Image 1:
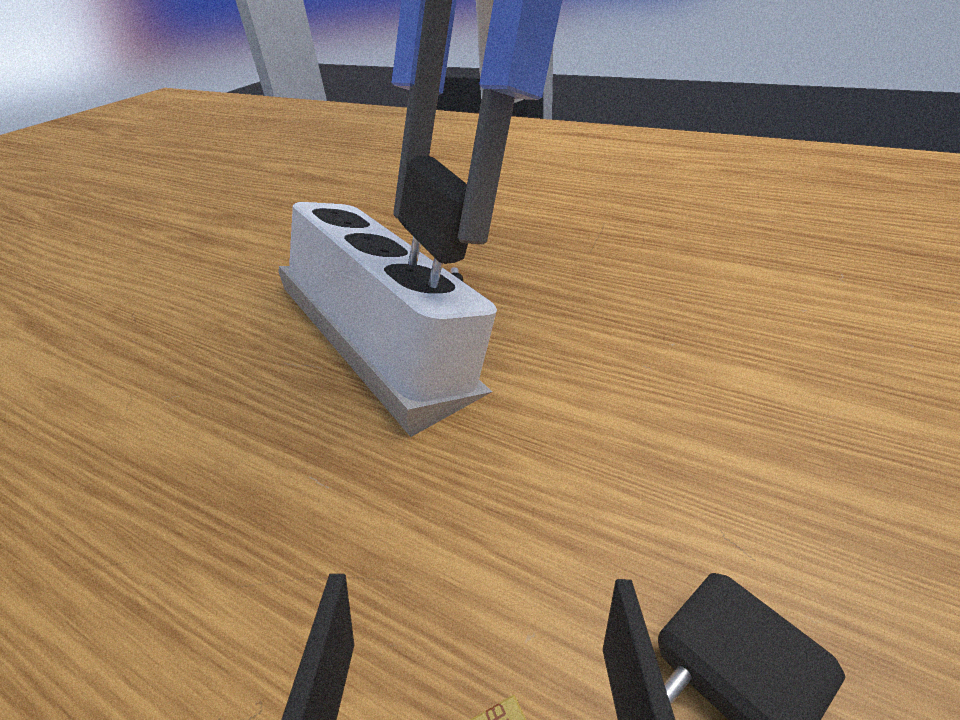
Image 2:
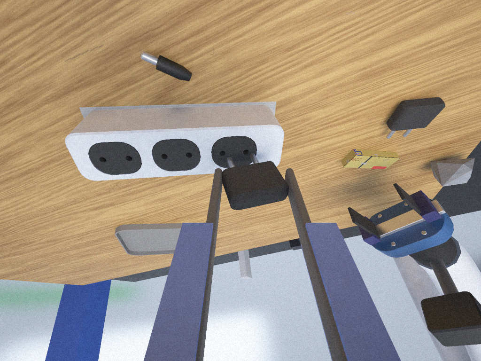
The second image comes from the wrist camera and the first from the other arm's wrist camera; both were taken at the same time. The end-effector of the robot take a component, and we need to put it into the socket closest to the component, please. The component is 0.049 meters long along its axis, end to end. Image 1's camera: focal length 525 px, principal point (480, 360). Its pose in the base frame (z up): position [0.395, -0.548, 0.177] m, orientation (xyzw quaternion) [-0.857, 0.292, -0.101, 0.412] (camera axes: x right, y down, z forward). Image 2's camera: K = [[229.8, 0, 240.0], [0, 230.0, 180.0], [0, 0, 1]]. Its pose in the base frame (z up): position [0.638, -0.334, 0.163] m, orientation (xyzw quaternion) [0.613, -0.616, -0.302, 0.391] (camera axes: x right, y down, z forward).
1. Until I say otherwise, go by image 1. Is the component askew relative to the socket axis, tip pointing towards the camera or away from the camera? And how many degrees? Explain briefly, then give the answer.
If it were straight, the component would be seen about 70° from end-on
It's seen about 60° from end-on
Its tail end leans 70 - 60 = 10° towards the camera, so its tip points away from the camera
So: 10° away

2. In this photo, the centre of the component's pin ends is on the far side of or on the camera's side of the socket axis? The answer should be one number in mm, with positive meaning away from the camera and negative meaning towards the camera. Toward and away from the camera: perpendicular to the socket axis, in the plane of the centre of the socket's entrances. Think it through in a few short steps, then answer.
Image 1: tip at (422, 275), socket at (419, 277)
Image 2: tip at (240, 156), socket at (234, 152)
Let g be the gap along the axis, d the offset away from image 1's camera, and s the offset to the right in image 1
s ≈ 0.9 mm
In image 1 it looks 1.4 mm out along the axis: 0.94 g + 0.34 d = 1.4
In image 2 it looks 4.3 mm out along the axis: 0.53 g - 0.59 d - 0.61 s = 4.3
Solving: g = 3.4 mm, d = -5.2 mm
So: -5.2

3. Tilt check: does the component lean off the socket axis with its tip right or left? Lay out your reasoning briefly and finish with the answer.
Tip at (422, 275)
30 mm back along its center line: (435, 215)
If it were straight, that would be at (433, 211)
The difference has a component of 2.2 px right
At about 2.32 px/mm, that's 2.2 / 2.32 = 0.9 mm
Its tail end leans asin(0.9 / 30) = 2° that way, so its tip points left
So: Left
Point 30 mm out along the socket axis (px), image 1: (430, 215)
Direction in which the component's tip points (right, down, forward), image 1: [-0.25, 0.76, 0.60]
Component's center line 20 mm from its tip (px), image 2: (248, 172)
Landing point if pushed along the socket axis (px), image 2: (240, 154)
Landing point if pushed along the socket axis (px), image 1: (420, 281)
